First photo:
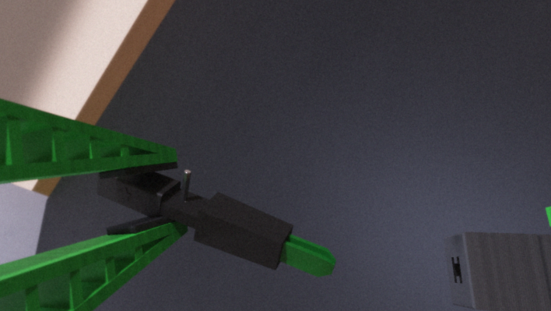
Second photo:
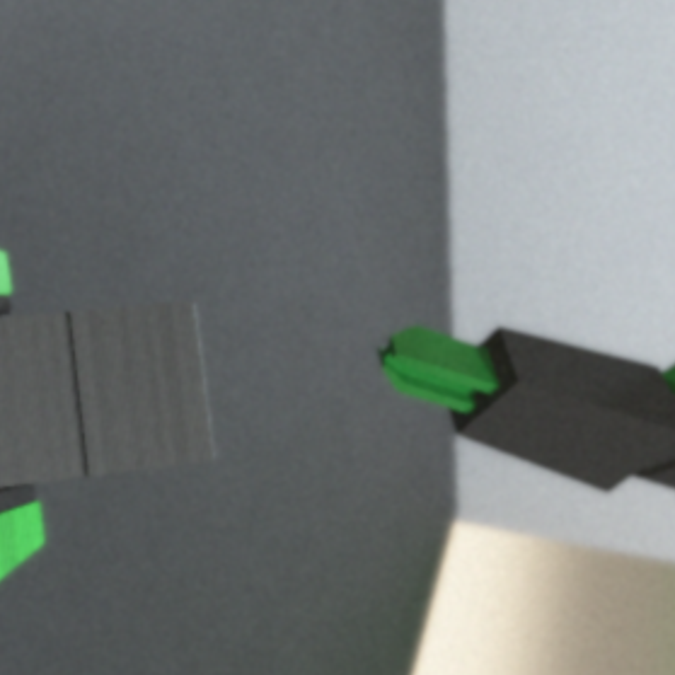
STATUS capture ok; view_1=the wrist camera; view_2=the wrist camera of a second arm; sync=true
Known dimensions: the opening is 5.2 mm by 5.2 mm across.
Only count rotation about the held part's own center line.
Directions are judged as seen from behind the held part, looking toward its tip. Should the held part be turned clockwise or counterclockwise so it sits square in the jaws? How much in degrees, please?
Counterclockwise, 17°
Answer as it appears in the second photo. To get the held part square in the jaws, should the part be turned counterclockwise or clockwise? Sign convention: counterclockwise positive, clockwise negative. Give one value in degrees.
-17
